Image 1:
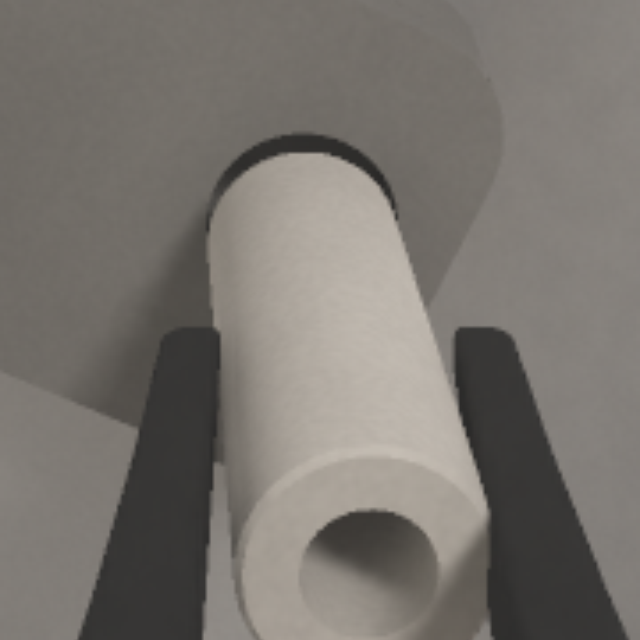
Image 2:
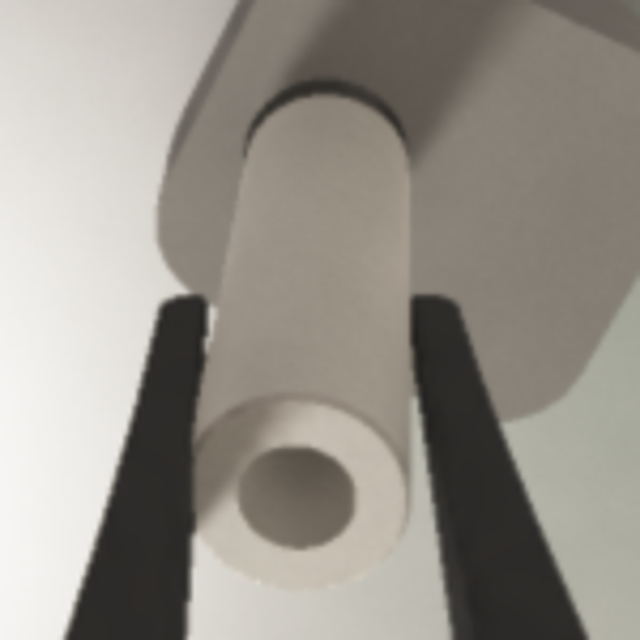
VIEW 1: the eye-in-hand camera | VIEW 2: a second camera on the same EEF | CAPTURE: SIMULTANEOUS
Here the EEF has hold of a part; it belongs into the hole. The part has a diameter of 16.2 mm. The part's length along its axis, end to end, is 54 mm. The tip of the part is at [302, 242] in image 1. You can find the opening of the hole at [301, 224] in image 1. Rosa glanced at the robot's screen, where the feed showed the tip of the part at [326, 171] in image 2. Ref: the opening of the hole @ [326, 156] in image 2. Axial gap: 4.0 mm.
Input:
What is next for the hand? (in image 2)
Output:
Tilt the part's tail end 2.4 degrees to the right, pivoting on its tip. Then push it straight in.
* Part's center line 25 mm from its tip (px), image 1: [327, 367]
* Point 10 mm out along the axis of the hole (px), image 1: [305, 270]
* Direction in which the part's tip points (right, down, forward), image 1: [-0.07, -0.19, 0.98]
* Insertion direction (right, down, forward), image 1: [-0.03, -0.21, 0.98]
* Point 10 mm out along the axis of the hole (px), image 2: [326, 196]
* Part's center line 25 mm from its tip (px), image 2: [315, 294]
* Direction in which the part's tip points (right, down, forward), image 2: [0.07, -0.27, 0.96]
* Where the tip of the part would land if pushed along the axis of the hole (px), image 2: [326, 156]
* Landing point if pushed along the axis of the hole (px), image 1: [301, 224]
